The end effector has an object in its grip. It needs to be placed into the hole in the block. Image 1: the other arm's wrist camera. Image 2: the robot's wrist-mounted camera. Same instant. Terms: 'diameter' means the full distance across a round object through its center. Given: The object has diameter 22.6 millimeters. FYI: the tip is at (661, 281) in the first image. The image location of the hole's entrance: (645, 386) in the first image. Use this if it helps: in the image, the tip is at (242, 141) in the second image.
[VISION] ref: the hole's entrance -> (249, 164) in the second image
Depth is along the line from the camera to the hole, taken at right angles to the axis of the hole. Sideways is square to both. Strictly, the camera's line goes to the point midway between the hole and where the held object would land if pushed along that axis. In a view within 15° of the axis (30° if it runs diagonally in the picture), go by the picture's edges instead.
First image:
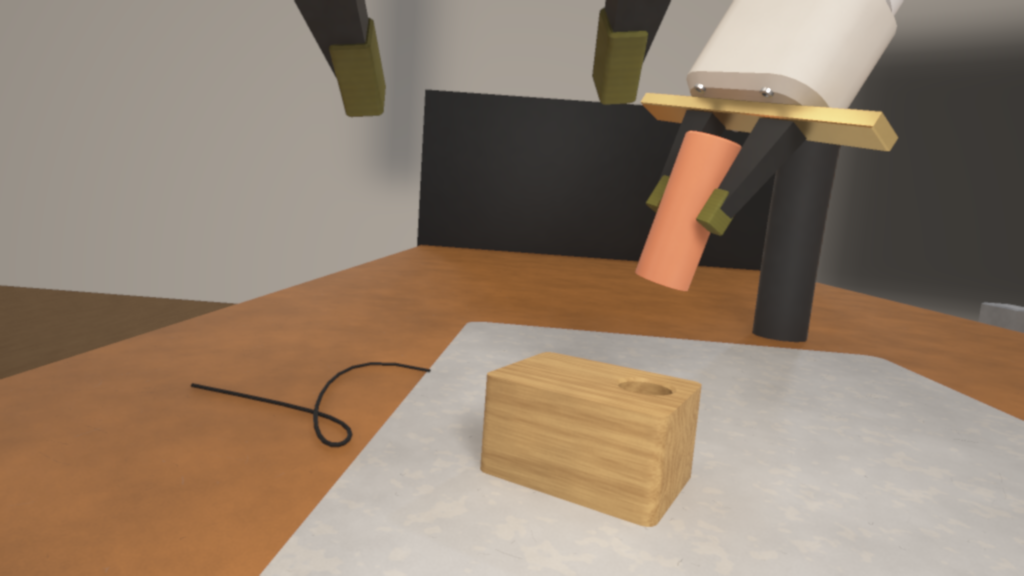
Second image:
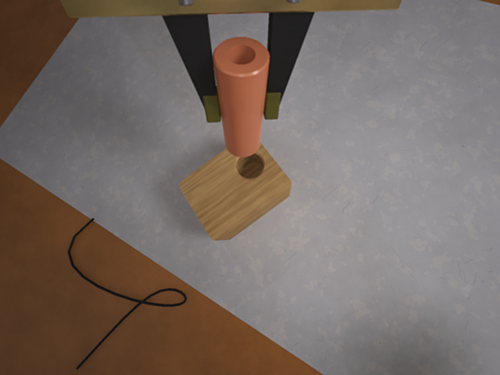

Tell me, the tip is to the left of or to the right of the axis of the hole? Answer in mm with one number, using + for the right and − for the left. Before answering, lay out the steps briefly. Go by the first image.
Tip at (661, 281), hole at (645, 386)
Gap along the axis ≈ 45.8 mm
Pushed straight in, it lands at (649, 387)
Its miss has a component of 4.5 px to the right
Scale that way ≈ 2.4 px/mm
Offset = 4.5 / 2.4 = 1.9 mm
Final answer: 1.9
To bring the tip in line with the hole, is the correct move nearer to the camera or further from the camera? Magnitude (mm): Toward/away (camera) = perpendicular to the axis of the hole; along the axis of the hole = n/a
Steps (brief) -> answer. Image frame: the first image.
The first image: tip at (661, 281), hole at (645, 386)
The second image: tip at (242, 141), hole at (249, 164)
Let g be the gap along the axis, d the offset away from the first image's camera, and s the offset to the right in the first image
s ≈ 1.9 mm
In the first image it looks 43.8 mm out along the axis: 0.96 g + 0.26 d = 43.8
In the second image it looks 15.2 mm out along the axis: 0.34 g + 0.84 d + 0.43 s = 15.2
Solving: g = 46.0 mm, d = -1.5 mm
Final answer: further, 1.5 mm
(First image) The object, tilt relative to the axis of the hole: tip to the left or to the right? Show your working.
Tip at (661, 281)
50 mm back along its center line: (705, 164)
If it were straight, that would be at (674, 159)
The difference has a component of 31.2 px to the right
At about 2.57 px/mm, that's 31.2 / 2.57 = 12.1 mm
Its rear end leans asin(12.1 / 50) = 14° that way, so its tip points to the left
Final answer: left
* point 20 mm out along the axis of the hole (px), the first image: (650, 340)
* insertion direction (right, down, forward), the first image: [-0.07, 0.99, 0.13]
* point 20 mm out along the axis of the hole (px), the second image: (245, 156)
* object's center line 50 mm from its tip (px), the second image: (241, 76)
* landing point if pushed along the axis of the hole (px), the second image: (252, 164)
